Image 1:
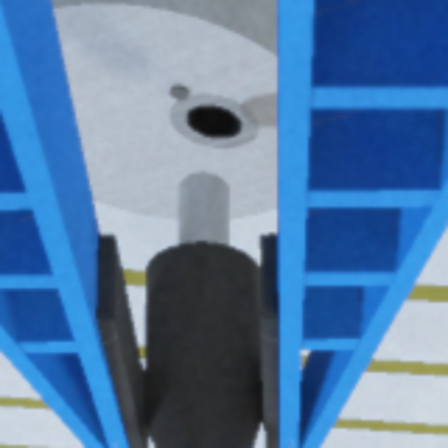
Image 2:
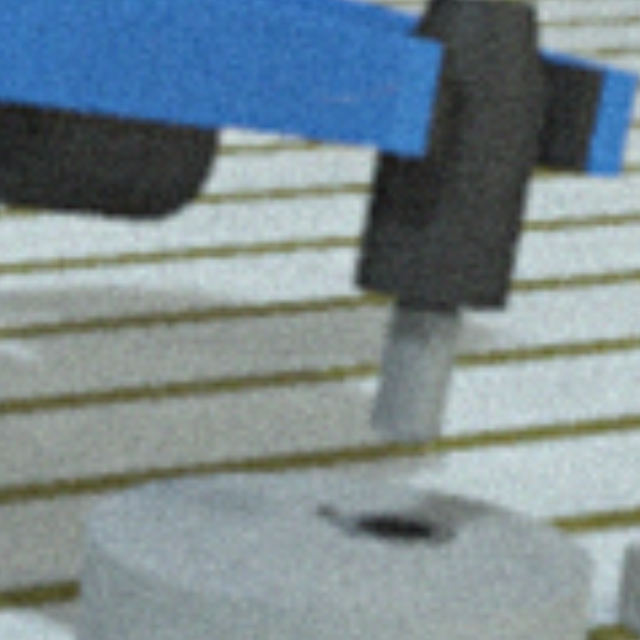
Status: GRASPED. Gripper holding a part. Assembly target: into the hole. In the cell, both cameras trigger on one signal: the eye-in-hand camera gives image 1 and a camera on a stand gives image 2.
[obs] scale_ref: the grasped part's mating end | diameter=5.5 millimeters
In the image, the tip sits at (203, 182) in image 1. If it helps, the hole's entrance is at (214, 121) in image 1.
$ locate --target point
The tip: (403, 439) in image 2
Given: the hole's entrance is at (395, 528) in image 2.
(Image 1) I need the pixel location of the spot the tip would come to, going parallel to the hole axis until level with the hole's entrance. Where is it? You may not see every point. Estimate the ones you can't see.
(212, 121)
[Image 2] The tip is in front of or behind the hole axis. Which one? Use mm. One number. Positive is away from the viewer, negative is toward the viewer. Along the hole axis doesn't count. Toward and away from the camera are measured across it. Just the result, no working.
-0.1
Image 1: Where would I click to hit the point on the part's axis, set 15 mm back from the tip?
(203, 308)
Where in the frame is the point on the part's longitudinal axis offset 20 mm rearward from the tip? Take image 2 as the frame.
(450, 182)
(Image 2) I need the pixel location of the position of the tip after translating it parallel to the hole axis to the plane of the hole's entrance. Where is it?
(393, 528)
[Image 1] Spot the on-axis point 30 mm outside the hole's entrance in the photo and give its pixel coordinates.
(177, 382)
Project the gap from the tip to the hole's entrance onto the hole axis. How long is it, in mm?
7.2 mm
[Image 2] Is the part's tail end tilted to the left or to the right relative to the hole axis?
Right
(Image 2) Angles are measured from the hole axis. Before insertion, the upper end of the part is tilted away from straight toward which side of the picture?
Right
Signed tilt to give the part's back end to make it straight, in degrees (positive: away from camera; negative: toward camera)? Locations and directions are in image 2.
-8°
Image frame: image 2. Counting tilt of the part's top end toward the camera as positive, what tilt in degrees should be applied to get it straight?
8°
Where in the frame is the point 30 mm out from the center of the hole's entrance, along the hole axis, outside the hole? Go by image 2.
(437, 148)
